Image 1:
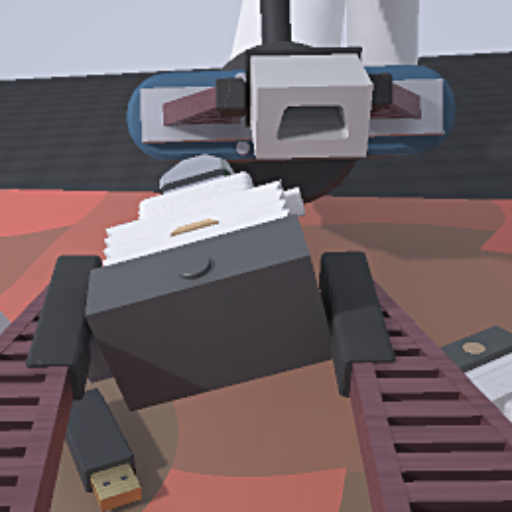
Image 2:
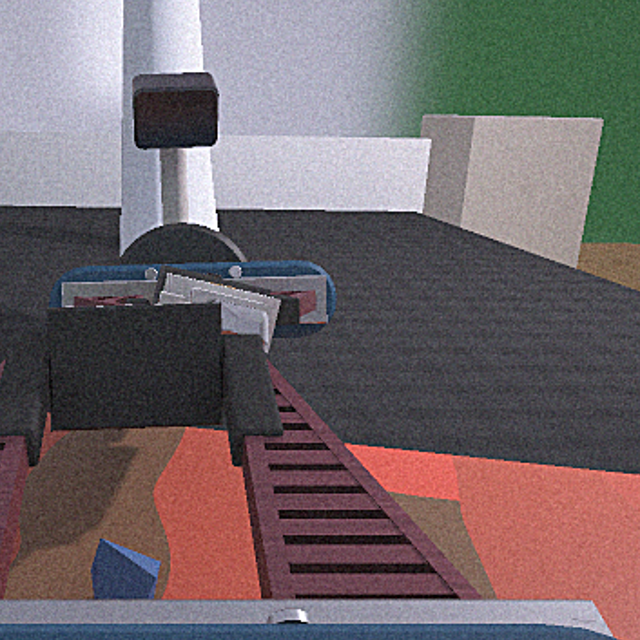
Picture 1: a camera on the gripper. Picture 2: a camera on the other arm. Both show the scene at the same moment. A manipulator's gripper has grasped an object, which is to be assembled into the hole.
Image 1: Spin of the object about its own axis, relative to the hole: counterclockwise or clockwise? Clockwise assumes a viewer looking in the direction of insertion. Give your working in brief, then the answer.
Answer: Across its tip, its midline runs from (179, 169) to (212, 160)
Matched to the hole, that would run from (178, 165) to (213, 164)
So it's rolled about 15° counterclockwise
Answer: counterclockwise
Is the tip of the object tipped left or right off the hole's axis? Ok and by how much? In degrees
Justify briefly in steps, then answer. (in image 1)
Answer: Tip at (196, 164)
50 mm back along its center line: (210, 297)
If it were straight, that would be at (197, 303)
The difference has a component of 14.4 px right
At about 5.92 px/mm, that's 14.4 / 5.92 = 2.4 mm
Its tail end leans asin(2.4 / 50) = 3° that way, so its tip points left
Answer: 3° left
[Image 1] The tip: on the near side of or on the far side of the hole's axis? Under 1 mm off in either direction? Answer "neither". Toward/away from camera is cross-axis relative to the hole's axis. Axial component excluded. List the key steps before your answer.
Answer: Tip at (196, 164), hole at (313, 122)
Gap along the axis ≈ 24.1 mm
Pushed straight in, it lands at (195, 120)
Its miss has a component of 22.9 px to the near side
Scale that way ≈ 3.63 px/mm
Offset = 22.9 / 3.63 = 6.3 mm
Answer: near side
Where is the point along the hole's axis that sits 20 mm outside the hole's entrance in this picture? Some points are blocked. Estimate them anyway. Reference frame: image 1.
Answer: (324, 159)
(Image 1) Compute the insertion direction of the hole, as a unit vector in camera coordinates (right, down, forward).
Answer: [-0.03, -0.52, 0.85]
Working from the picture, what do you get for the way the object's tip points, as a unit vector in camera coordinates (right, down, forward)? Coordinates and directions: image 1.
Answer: [-0.07, -0.50, 0.86]
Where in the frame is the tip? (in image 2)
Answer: (247, 327)
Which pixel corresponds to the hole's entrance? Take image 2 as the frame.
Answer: (132, 350)
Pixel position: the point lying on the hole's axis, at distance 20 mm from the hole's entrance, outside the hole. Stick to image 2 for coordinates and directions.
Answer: (129, 339)
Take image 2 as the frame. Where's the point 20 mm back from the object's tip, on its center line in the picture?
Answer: (230, 318)
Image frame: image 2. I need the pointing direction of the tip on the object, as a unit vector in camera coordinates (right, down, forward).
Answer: [0.10, 0.08, -0.99]
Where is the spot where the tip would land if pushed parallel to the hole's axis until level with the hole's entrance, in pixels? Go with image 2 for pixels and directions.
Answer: (268, 338)
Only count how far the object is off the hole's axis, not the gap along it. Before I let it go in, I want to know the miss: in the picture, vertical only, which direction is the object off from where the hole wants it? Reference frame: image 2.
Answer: Up
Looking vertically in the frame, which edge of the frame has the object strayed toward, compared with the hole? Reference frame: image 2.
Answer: The top edge
